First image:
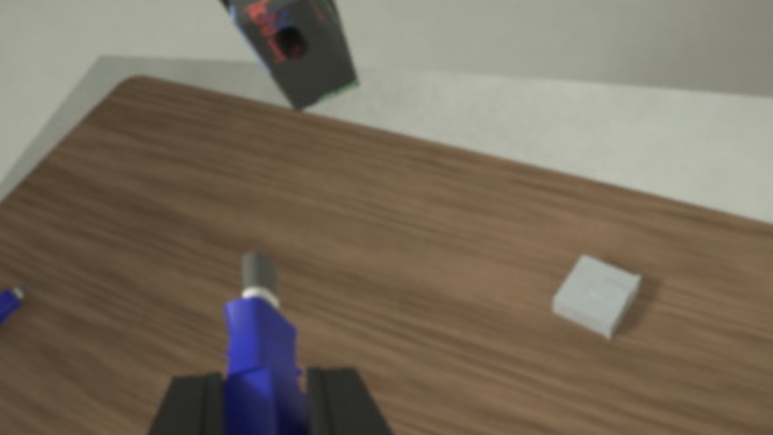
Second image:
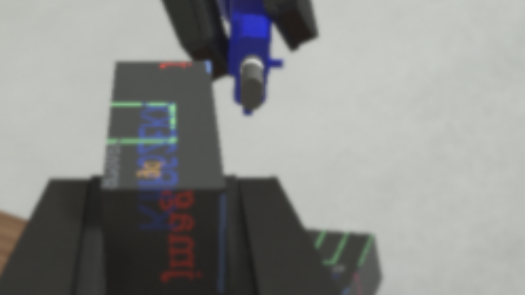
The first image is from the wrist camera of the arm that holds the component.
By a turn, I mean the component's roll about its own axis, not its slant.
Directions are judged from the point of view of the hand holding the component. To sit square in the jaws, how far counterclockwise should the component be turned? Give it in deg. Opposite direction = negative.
-27

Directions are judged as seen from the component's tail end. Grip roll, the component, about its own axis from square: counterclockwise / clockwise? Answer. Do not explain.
Counterclockwise

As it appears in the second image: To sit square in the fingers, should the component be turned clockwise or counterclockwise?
Counterclockwise

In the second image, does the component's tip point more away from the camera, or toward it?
Toward

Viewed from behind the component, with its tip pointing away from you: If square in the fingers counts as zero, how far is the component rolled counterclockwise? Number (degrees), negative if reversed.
27

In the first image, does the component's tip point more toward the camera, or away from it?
Away
